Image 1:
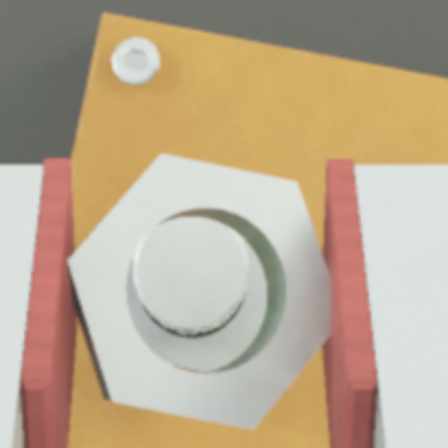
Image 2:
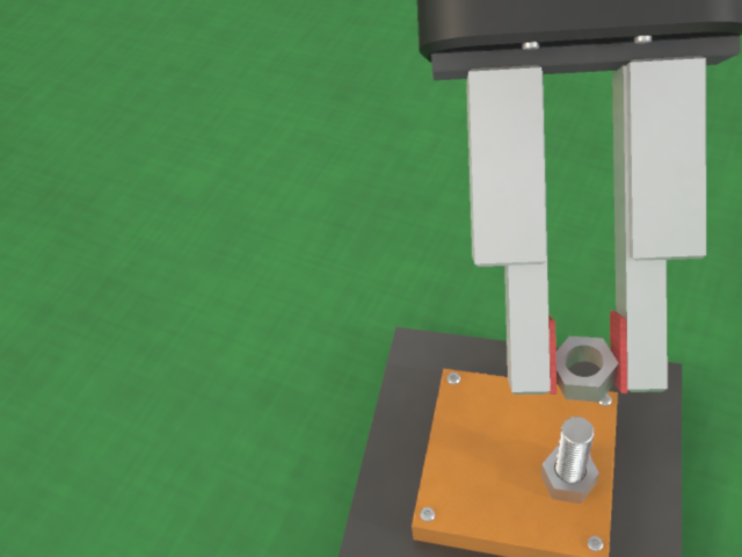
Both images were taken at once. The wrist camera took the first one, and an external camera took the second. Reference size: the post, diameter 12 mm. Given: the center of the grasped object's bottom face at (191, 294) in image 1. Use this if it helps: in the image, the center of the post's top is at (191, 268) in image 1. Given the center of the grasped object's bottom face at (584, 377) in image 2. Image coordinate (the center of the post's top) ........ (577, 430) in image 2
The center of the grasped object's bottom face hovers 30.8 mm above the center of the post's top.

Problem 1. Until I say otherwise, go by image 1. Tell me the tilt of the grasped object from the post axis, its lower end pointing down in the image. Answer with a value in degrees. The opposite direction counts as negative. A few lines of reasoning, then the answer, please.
Lower end at (191, 294)
10 mm back along its center line: (206, 289)
If it were straight, that would be at (191, 289)
The difference has a component of 0.5 px up in the image
At about 13.13 px/mm, that's 0.5 / 13.13 = 0.0 mm
Its upper end leans asin(0.0 / 10) = 0° that way
=> 0
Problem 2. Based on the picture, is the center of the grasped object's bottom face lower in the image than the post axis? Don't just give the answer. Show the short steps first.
Lower end at (191, 294), post at (191, 268)
Gap along the axis ≈ 30.8 mm
Pushed straight on, it lands at (193, 304)
Its miss has a component of 36.4 px down in the image
Scale that way ≈ 10.34 px/mm
Offset = 36.4 / 10.34 = 3.5 mm
=> yes
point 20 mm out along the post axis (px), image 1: (190, 257)
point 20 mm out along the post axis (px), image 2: (583, 402)
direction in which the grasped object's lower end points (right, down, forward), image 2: [0.21, 0.62, 0.76]
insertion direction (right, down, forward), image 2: [0.09, 0.63, 0.77]
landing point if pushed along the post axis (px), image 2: (576, 421)
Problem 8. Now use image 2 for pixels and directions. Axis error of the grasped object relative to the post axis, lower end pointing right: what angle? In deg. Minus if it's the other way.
6
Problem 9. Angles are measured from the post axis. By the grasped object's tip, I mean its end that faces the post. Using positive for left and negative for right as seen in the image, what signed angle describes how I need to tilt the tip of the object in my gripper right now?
6°
